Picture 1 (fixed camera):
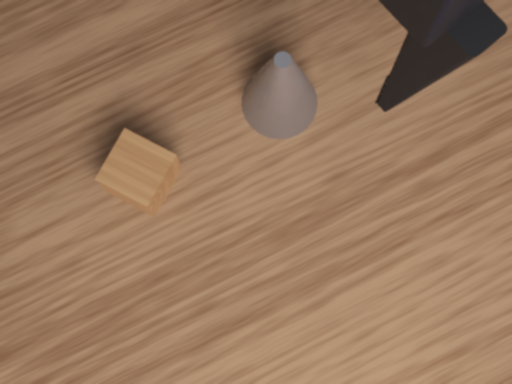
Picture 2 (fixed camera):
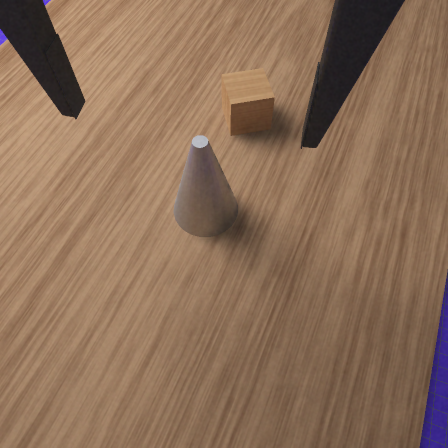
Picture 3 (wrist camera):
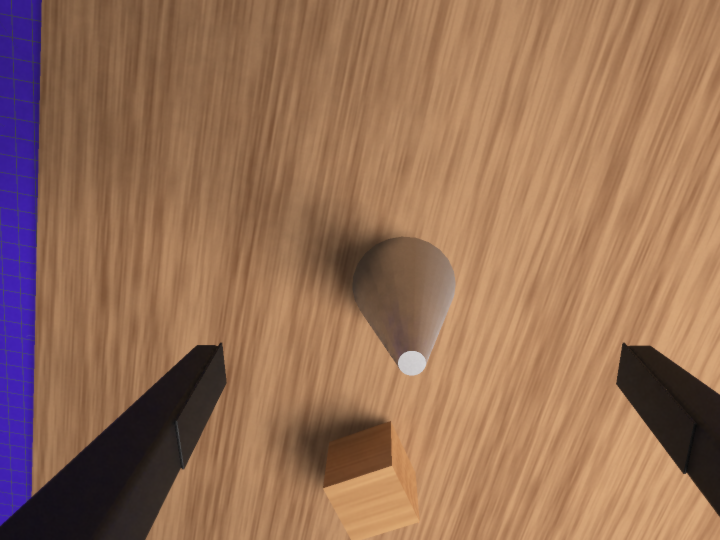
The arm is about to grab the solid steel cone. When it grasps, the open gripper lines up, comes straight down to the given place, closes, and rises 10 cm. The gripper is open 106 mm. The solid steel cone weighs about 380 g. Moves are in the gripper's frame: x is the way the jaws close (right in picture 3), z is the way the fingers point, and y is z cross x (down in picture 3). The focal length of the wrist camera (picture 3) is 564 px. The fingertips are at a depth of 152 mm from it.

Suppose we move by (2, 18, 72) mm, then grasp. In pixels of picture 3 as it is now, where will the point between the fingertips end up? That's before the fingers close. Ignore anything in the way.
(410, 314)

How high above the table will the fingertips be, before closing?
29 mm

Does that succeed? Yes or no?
Yes
